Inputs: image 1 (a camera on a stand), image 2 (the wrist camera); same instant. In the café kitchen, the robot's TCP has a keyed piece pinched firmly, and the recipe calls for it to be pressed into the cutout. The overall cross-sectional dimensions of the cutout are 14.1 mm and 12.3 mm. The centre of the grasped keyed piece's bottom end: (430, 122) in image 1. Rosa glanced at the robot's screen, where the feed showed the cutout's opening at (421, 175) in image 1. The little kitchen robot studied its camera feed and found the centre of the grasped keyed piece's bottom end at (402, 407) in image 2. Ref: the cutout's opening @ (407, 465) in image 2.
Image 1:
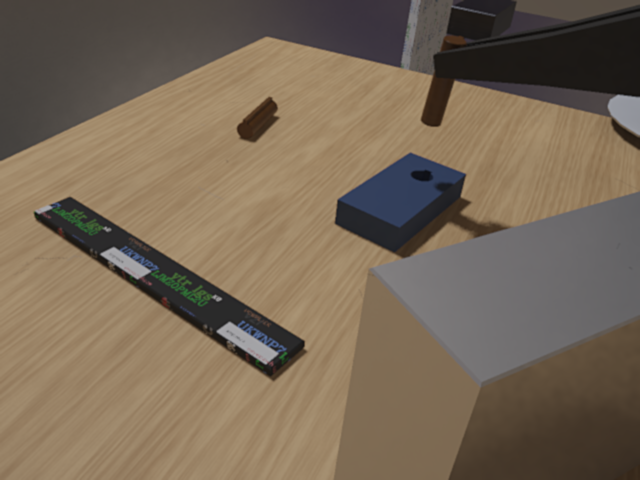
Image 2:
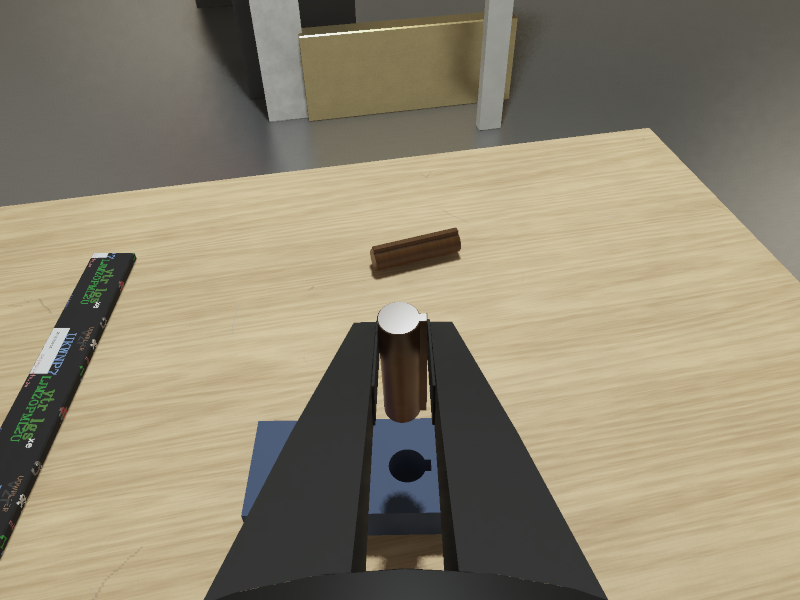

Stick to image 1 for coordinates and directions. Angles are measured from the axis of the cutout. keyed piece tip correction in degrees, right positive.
5
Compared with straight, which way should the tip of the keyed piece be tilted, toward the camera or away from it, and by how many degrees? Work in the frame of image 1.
Toward the camera, 3°
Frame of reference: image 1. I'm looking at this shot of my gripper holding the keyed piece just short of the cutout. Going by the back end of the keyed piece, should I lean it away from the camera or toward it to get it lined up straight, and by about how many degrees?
Away from the camera, 3°
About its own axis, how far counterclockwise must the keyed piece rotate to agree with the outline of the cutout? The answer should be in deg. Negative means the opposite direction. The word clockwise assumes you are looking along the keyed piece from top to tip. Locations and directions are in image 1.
0
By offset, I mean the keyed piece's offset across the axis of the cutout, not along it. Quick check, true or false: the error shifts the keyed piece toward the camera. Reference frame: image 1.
True
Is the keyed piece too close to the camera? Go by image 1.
Yes.
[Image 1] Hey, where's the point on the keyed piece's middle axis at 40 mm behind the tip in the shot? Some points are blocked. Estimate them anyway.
(453, 45)
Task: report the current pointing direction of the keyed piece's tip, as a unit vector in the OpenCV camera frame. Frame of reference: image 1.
[-0.15, 0.77, 0.62]
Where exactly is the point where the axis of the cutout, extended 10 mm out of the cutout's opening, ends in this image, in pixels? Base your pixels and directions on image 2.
(407, 448)
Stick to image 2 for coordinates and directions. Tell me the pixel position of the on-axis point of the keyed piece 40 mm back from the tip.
(398, 324)
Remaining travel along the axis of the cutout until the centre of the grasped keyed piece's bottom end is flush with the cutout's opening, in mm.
31.1 mm
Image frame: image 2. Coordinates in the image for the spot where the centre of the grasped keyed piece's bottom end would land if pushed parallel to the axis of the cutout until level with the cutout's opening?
(403, 463)
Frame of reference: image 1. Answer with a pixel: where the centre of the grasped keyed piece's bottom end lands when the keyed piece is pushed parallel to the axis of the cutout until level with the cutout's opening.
(419, 176)
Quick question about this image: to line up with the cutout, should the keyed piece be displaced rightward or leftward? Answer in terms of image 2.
It should be displaced rightward.
